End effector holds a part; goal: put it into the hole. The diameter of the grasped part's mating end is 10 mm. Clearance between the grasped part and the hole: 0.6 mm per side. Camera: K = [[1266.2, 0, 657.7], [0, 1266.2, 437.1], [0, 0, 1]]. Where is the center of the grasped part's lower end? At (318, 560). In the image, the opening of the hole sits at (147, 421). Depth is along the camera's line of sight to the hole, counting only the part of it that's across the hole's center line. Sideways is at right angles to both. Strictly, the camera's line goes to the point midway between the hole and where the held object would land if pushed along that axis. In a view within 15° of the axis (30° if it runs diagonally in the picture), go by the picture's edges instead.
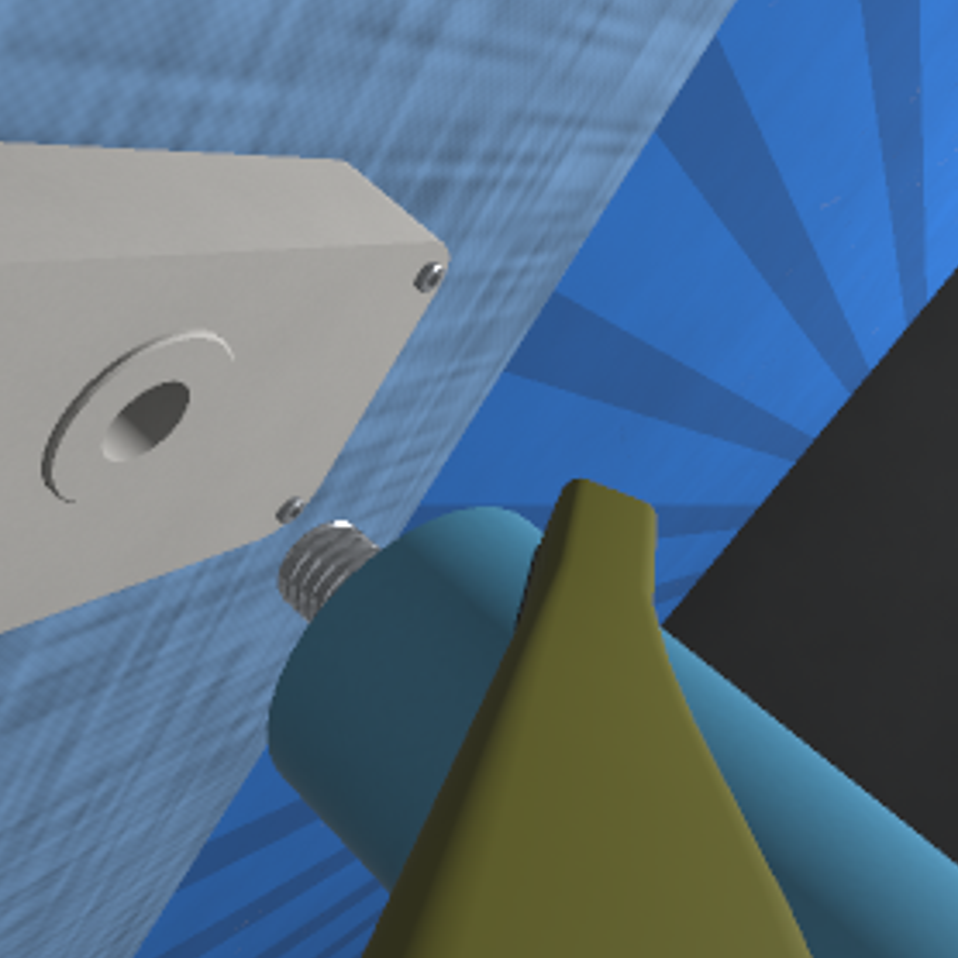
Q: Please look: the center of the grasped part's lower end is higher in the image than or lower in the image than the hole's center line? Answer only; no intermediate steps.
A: Higher
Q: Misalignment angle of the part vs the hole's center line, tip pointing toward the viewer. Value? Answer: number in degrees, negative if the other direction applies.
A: -19
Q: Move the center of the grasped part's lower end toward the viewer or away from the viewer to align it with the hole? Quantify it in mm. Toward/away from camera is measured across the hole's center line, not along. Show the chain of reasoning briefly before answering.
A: Tip at (318, 560), hole at (147, 421)
Gap along the axis ≈ 27.2 mm
Pushed straight in, it lands at (133, 387)
Its miss has a component of 34.5 px toward the viewer
Scale that way ≈ 4.78 px/mm
Offset = 34.5 / 4.78 = 7.2 mm
Final answer: 7.2 mm away
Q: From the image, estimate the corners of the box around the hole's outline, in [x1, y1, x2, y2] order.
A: [102, 381, 189, 461]
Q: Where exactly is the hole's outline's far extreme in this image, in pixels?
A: (165, 438)
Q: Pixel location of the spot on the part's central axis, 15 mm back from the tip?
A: (413, 648)
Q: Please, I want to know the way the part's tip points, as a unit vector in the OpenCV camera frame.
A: [-0.72, -0.49, 0.50]
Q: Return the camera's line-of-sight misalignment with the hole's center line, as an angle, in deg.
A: 62
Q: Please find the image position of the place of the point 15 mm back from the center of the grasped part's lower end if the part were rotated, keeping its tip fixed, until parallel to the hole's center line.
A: (427, 662)
